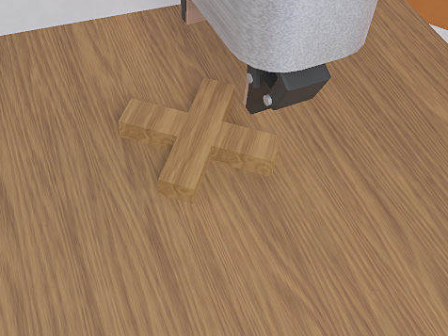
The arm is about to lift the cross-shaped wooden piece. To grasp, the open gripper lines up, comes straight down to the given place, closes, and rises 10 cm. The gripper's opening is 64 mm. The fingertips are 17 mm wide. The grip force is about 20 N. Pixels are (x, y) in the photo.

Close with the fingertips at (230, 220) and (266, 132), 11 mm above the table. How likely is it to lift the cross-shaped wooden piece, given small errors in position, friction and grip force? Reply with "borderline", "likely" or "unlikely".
borderline
